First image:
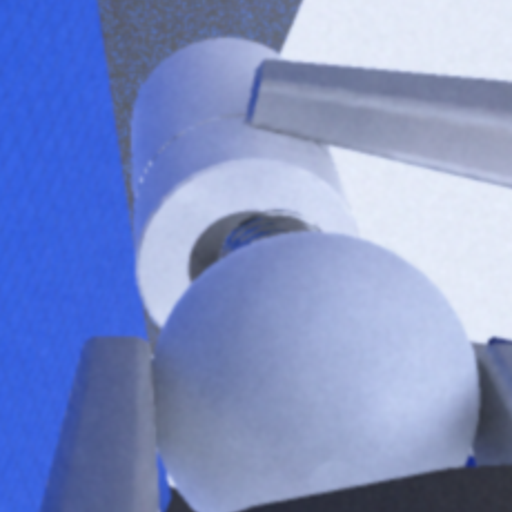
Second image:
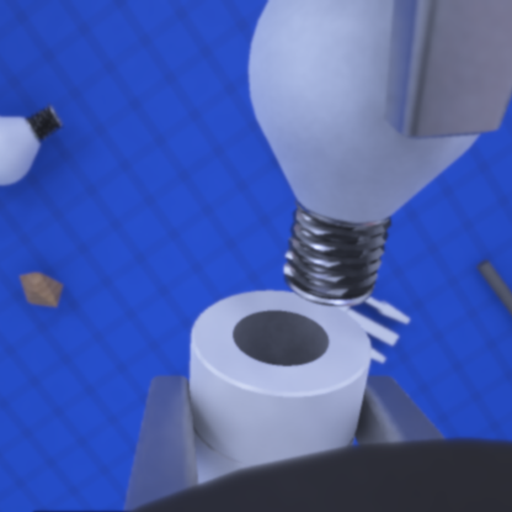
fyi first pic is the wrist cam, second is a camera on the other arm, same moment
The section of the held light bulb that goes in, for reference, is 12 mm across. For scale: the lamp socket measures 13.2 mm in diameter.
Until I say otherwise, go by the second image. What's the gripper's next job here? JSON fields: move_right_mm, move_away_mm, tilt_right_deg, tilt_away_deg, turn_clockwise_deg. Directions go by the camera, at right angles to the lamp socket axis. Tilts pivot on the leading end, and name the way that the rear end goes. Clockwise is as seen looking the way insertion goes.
{"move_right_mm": -5.2, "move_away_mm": -0.4, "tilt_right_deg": -3, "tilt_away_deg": -1, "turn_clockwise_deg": 0}
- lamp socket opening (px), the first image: [249, 266]
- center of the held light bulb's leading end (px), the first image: [275, 262]
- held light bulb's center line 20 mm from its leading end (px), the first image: [299, 352]
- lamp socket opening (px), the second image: [280, 336]
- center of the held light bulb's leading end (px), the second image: [327, 283]
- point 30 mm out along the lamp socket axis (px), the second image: [305, 124]
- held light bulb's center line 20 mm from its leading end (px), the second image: [358, 135]
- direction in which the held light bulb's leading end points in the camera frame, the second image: [-0.05, 0.82, 0.58]
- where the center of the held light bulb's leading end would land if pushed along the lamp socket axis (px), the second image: [318, 340]
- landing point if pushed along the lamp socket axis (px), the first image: [266, 224]
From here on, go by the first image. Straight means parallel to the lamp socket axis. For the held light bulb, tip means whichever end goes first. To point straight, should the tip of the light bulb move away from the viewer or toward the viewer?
toward
